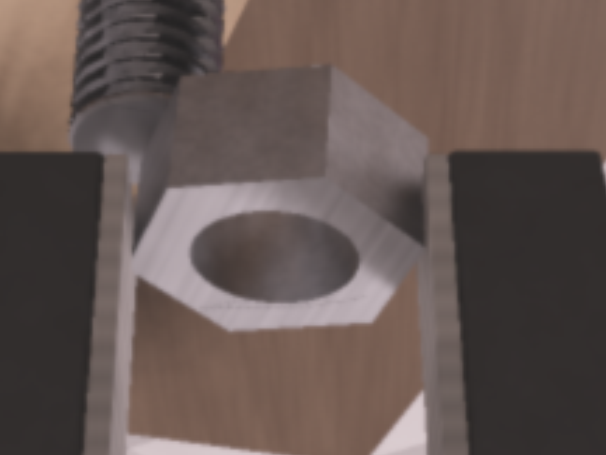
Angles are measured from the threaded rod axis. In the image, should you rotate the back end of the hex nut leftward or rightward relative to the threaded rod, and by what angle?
Rightward, 3.5°
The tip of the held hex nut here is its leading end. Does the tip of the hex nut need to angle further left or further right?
Further left
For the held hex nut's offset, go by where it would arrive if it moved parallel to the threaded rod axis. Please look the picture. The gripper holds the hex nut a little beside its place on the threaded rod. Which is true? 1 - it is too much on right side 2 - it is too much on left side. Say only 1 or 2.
1
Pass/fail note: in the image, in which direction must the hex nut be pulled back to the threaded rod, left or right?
Left
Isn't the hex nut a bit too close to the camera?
Yes
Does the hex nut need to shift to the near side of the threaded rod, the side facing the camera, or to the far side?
far
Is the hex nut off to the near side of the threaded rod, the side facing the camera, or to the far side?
near
